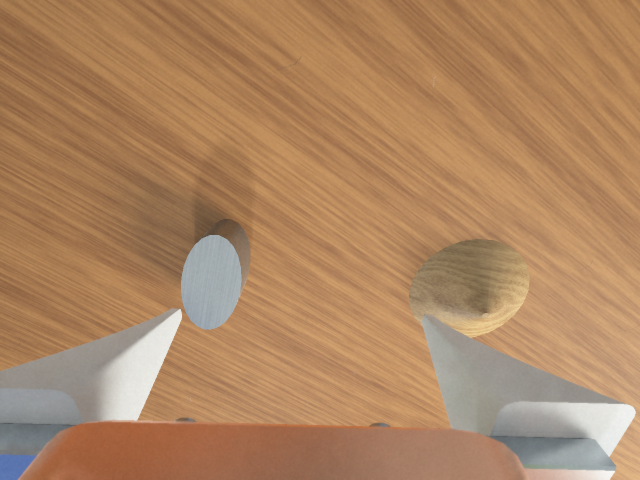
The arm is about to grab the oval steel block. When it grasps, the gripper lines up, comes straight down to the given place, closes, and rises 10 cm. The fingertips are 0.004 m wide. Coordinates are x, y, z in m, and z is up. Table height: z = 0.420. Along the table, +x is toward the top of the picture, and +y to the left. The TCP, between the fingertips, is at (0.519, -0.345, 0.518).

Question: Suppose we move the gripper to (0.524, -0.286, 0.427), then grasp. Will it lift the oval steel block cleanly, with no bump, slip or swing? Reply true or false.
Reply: false

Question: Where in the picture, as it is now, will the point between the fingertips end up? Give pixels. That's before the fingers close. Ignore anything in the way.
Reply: (213, 211)

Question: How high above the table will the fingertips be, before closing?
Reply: 0.007 m

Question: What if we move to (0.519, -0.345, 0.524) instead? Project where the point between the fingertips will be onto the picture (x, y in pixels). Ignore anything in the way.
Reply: (300, 327)

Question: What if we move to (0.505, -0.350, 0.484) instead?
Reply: (318, 292)

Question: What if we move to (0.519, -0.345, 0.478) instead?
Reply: (307, 259)

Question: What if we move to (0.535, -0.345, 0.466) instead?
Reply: (308, 216)

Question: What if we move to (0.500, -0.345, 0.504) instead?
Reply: (305, 332)

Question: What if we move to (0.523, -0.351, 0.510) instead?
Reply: (318, 291)
